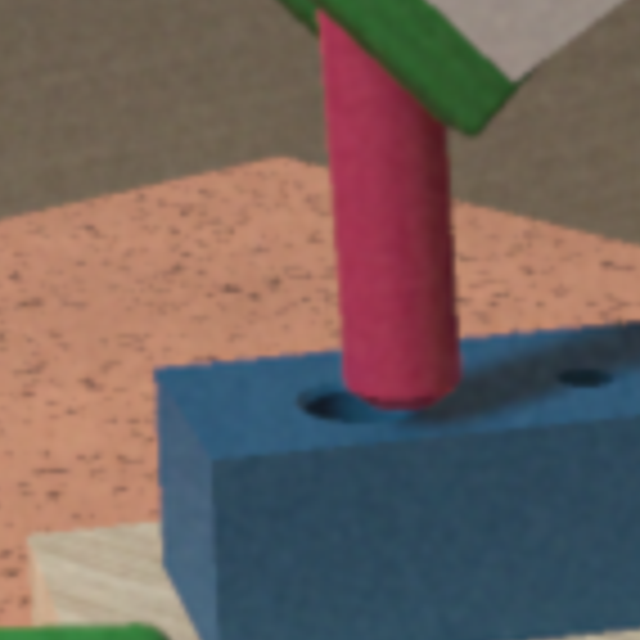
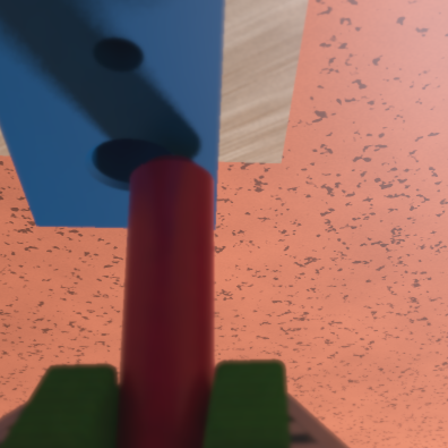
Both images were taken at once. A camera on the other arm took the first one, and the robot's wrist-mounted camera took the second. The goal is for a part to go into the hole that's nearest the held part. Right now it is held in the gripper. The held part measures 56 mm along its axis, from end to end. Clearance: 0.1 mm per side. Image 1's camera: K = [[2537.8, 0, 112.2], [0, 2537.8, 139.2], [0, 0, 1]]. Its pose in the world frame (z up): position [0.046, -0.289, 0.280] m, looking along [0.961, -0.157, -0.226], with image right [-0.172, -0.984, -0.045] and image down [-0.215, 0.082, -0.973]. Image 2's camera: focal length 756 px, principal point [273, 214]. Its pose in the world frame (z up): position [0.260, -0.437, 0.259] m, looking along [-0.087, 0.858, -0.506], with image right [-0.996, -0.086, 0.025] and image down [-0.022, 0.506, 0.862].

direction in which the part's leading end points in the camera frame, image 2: [-0.04, -0.89, 0.46]
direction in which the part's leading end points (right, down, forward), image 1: [0.09, 0.96, 0.25]
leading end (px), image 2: [172, 169]
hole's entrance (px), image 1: [363, 400]
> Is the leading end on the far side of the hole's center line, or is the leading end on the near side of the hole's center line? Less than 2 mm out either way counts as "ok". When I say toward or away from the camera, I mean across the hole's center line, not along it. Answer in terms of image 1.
near side
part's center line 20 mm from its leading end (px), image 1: [391, 192]
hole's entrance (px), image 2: [133, 166]
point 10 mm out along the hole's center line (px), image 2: [127, 230]
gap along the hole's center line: 1.9 mm
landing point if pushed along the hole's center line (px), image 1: [404, 416]
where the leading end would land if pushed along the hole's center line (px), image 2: [173, 157]
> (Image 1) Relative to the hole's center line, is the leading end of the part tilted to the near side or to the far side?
far side
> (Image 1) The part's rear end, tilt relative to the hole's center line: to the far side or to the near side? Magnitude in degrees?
1.8° to the near side
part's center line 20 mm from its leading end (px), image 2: [169, 310]
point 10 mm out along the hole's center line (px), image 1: [360, 300]
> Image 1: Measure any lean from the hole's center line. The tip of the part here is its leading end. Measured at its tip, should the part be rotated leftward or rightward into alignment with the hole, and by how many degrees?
Leftward, 2.3°
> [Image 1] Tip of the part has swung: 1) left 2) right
2
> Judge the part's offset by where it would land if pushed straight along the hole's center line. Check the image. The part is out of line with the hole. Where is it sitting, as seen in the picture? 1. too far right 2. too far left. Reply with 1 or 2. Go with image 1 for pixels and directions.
1
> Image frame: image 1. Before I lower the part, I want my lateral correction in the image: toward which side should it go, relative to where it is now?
The left.
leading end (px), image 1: [403, 397]
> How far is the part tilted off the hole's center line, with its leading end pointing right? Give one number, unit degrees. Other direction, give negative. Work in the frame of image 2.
-1.4
